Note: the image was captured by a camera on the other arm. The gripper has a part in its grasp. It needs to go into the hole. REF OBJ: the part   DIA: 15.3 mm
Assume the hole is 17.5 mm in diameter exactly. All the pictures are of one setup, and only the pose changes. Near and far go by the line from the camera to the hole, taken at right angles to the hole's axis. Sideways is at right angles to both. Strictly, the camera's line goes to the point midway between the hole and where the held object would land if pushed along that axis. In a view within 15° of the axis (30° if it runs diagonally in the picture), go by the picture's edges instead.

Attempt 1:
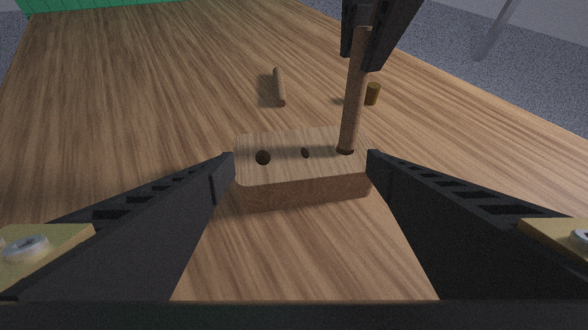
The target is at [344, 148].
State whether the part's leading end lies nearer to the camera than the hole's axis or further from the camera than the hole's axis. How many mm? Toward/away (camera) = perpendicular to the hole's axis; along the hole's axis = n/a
1.7 mm nearer
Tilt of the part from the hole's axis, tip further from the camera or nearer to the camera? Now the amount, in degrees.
12.5 deg nearer
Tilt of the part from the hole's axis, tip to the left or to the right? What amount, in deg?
5.5 deg right

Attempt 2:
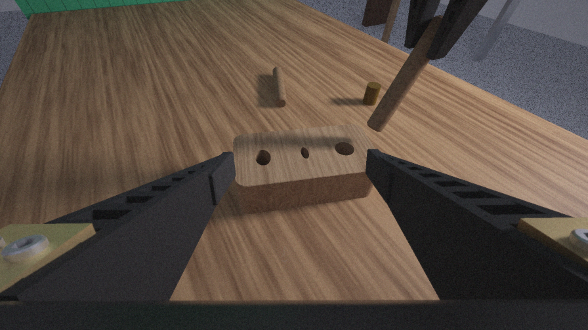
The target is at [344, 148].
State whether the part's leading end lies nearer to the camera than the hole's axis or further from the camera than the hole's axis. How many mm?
21.0 mm further
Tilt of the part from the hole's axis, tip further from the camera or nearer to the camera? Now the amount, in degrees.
26.4 deg nearer
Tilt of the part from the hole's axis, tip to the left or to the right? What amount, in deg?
14.6 deg left

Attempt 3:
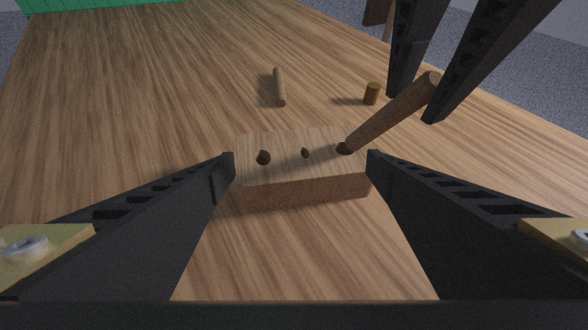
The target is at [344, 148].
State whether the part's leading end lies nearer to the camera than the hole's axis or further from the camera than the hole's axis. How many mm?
5.0 mm further
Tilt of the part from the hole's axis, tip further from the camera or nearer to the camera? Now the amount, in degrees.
19.0 deg further
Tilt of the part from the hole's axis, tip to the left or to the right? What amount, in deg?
21.3 deg left

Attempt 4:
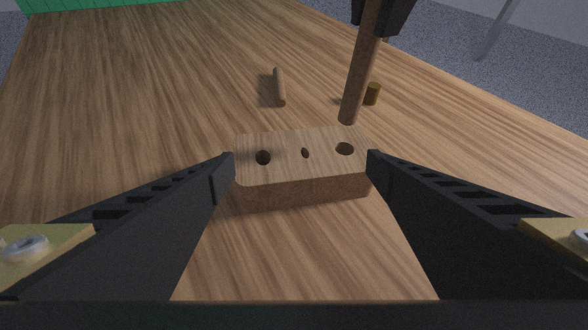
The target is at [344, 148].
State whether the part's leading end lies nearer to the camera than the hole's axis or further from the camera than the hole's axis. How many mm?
1.5 mm further
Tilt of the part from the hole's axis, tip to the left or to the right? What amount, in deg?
1.2 deg left

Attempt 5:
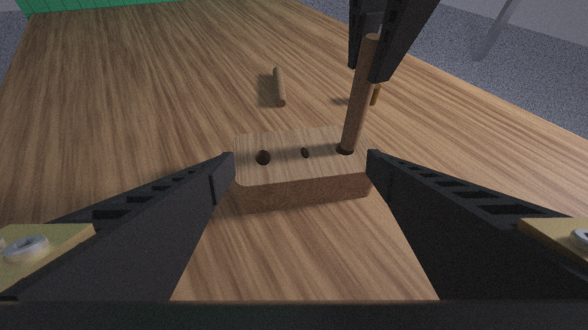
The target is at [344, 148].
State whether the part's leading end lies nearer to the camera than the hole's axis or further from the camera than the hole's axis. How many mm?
2.7 mm further
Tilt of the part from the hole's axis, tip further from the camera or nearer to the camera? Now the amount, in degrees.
1.7 deg further
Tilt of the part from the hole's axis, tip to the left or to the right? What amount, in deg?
1.5 deg right

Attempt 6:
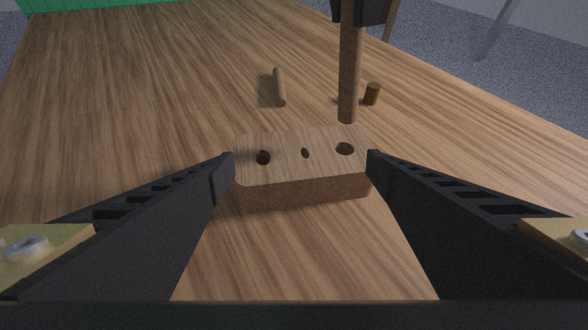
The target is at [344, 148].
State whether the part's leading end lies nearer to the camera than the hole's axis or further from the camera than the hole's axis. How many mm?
0.5 mm further
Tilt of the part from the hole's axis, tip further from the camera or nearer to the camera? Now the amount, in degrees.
4.6 deg nearer
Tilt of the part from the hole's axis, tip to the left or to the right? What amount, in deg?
9.4 deg right

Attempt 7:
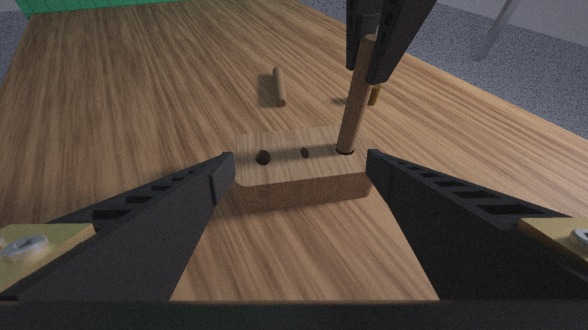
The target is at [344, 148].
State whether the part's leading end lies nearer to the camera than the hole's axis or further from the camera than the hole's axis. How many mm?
0.0 mm
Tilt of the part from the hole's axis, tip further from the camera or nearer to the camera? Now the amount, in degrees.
0.0 deg
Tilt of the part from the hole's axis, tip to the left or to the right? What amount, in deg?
0.0 deg

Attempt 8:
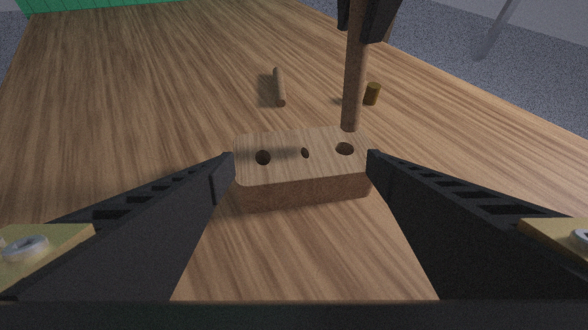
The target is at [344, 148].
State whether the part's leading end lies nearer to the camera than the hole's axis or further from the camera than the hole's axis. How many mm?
1.0 mm further
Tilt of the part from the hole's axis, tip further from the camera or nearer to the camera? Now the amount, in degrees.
9.1 deg nearer
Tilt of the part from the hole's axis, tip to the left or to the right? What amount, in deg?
8.0 deg right
